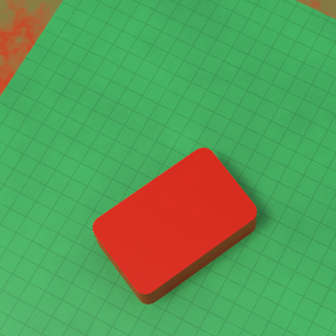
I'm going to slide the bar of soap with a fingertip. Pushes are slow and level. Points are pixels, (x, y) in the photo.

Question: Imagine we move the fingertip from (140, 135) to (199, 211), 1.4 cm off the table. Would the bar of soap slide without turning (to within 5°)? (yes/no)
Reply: no
